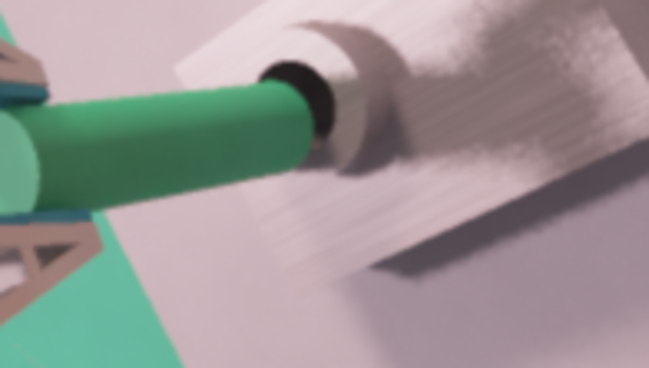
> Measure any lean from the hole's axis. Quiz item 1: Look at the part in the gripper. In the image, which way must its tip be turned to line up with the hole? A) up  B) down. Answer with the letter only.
A
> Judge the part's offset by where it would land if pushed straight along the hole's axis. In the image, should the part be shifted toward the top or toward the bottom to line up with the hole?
Toward the top
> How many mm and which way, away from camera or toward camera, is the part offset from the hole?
3.2 mm away from the camera.
